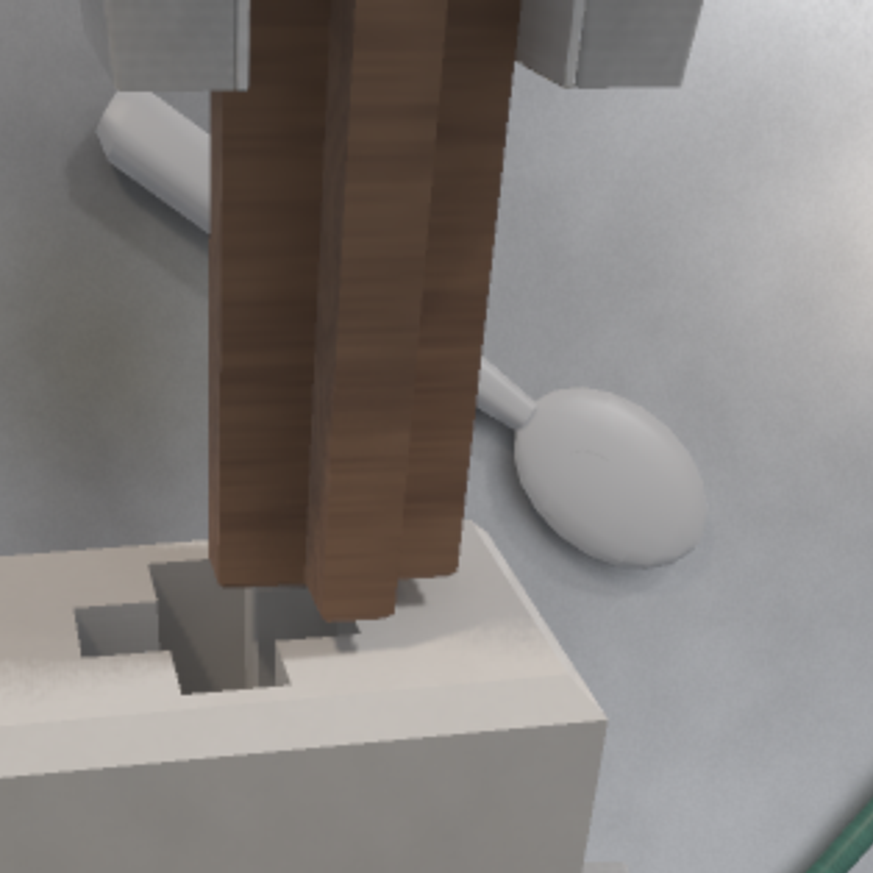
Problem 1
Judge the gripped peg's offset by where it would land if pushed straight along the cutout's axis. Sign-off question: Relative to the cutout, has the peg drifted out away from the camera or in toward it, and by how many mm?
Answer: Out away from the camera, 3 mm

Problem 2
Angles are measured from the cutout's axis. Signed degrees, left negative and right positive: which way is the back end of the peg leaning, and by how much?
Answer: +2°

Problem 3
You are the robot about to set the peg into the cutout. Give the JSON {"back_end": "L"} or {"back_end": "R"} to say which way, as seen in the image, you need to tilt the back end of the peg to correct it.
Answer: {"back_end": "L"}

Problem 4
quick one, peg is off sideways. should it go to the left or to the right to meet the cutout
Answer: to the left

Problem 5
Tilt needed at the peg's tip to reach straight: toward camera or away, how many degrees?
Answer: Away, 2°

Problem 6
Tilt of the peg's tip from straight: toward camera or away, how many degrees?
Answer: Toward, 2°

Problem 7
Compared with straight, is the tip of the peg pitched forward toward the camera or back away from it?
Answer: The tip is pitched forward toward the camera.
